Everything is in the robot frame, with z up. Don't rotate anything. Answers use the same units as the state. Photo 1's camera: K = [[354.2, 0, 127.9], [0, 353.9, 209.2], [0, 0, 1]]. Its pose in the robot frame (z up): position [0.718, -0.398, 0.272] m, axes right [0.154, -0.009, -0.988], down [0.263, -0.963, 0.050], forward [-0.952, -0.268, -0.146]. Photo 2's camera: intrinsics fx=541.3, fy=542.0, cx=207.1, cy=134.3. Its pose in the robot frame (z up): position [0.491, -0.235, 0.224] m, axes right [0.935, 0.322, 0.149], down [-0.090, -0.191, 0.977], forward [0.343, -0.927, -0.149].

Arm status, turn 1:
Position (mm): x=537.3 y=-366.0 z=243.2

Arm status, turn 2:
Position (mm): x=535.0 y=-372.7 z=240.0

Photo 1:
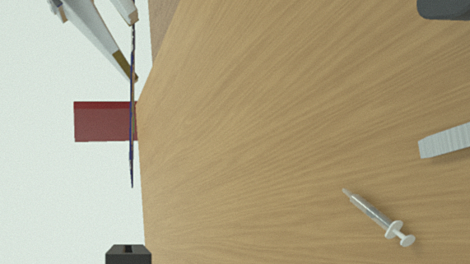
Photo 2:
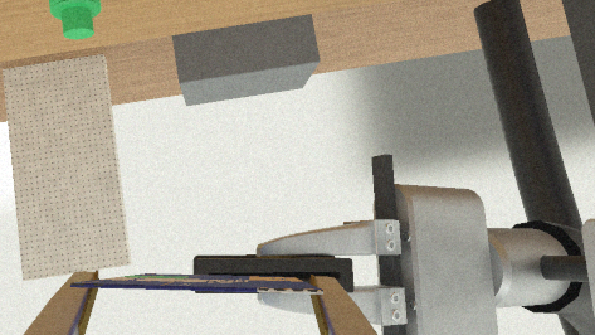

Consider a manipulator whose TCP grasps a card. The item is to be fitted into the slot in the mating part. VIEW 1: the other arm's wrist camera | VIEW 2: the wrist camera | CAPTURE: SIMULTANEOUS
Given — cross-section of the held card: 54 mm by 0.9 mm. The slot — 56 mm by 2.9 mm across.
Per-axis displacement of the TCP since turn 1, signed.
x=-2.3 y=-6.7 z=-3.2
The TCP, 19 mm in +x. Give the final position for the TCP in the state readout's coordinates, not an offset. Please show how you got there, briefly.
Now at x=535.0 y=-372.7 z=240.0
Move by x=19.0 y=0.0 z=0.0
x: 535.0 + 19.0 = 554.0
y: -372.7 + 0.0 = -372.7
z: 240.0 + 0.0 = 240.0
So: x=554.0 y=-372.7 z=240.0
